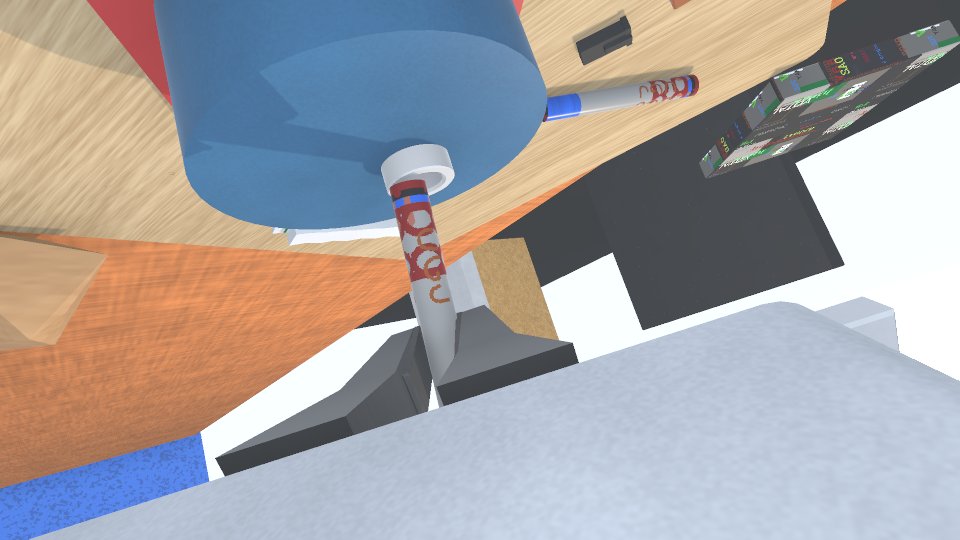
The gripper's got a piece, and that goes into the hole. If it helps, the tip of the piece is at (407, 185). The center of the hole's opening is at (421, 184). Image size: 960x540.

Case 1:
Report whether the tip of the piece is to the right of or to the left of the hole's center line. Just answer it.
left
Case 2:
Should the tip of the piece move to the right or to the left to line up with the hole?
right
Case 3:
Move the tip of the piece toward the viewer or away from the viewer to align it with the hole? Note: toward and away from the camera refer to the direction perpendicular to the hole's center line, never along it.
away
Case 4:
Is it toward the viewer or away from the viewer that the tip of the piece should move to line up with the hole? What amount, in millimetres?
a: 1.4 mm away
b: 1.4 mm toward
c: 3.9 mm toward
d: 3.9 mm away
d
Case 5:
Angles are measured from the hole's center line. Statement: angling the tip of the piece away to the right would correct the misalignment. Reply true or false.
false
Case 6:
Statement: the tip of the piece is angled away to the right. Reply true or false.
true
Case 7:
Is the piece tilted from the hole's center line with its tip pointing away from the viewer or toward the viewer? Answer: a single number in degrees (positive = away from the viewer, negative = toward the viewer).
-9
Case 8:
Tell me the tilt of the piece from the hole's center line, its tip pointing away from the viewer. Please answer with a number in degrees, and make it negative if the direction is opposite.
-9
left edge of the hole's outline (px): (399, 190)
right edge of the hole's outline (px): (443, 178)
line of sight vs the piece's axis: 75°
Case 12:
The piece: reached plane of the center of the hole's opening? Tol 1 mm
yes
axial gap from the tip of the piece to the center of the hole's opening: 0.9 mm
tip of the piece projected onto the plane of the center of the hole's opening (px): (406, 182)
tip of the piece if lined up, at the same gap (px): (422, 187)
